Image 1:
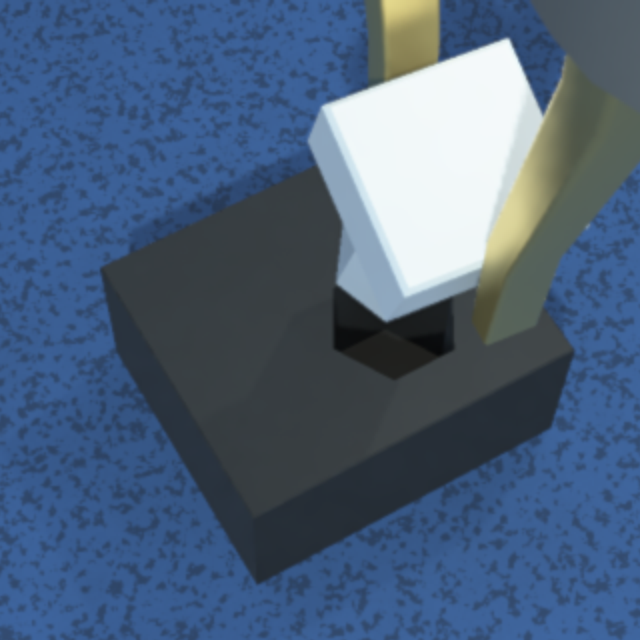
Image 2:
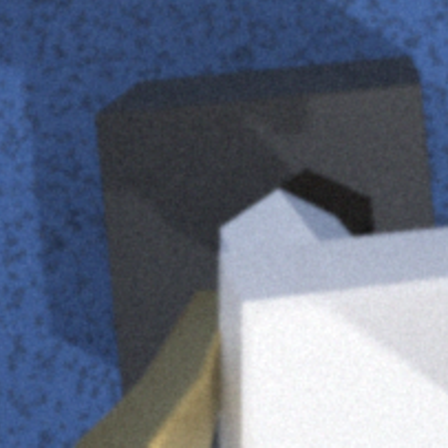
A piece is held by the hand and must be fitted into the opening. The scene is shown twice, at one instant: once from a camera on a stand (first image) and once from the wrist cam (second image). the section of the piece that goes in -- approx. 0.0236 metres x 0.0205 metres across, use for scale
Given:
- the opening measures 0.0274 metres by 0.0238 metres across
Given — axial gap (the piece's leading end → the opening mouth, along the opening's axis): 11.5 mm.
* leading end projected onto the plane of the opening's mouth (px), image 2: (282, 231)
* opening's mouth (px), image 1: (393, 318)
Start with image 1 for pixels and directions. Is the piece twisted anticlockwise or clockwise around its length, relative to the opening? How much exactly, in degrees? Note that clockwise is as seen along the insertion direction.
clockwise, 6°
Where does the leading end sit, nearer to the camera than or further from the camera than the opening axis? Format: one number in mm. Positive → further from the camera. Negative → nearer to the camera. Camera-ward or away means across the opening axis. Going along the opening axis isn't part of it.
5.6
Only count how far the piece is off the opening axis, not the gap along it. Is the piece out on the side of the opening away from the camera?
Yes
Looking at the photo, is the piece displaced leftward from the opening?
Yes
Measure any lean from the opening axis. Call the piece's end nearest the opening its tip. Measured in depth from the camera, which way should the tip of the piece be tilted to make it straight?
Toward the camera
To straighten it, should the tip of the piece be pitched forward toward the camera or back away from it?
The tip should be pitched forward toward the camera.
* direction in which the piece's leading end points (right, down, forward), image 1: [-0.16, 0.13, 0.98]
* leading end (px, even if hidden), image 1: (391, 263)
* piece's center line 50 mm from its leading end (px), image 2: (361, 391)
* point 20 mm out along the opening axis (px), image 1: (398, 265)
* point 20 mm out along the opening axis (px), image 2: (305, 281)
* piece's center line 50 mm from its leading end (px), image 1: (445, 182)
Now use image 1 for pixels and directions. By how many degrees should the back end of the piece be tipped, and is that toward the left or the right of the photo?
9°, toward the left.
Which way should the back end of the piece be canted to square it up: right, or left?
It should be canted left.
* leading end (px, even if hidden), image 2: (277, 254)
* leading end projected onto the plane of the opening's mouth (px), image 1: (388, 293)
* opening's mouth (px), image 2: (312, 240)
